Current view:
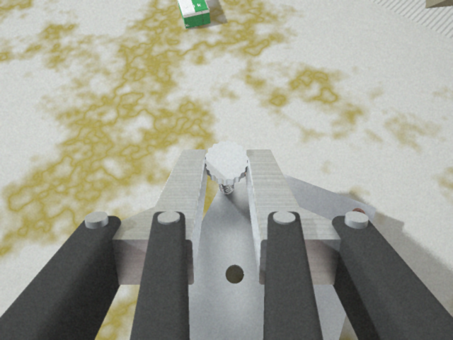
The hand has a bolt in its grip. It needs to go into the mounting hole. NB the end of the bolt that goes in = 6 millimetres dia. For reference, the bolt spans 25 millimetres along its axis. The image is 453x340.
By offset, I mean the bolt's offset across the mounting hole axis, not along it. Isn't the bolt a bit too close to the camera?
No
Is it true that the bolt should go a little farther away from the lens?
No
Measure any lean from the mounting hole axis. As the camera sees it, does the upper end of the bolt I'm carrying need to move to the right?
No
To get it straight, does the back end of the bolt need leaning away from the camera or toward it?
Away from the camera
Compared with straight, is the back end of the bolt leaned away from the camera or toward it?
Toward the camera
